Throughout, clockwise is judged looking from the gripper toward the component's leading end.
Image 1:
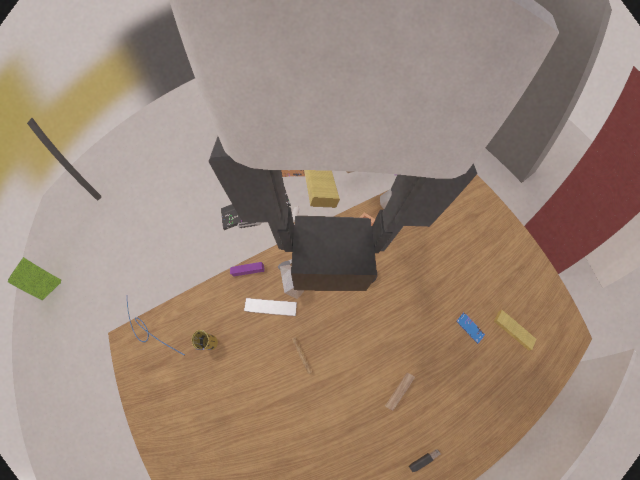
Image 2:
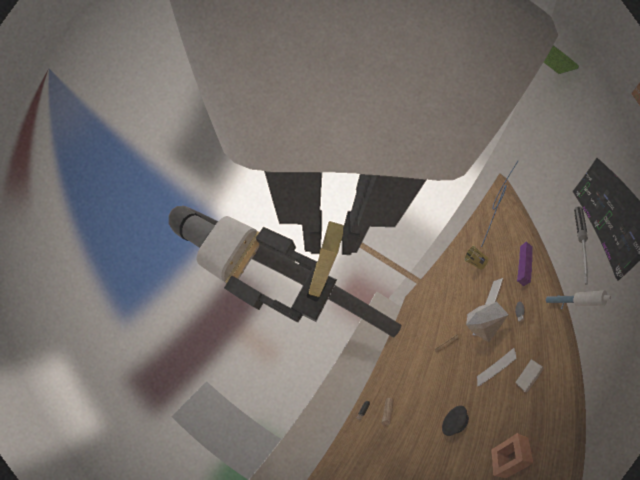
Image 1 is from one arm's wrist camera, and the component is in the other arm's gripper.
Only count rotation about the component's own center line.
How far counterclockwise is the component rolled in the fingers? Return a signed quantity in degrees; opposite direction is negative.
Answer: -12.8
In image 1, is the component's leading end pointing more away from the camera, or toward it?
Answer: toward
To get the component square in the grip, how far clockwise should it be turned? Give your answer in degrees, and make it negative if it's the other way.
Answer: -12.8
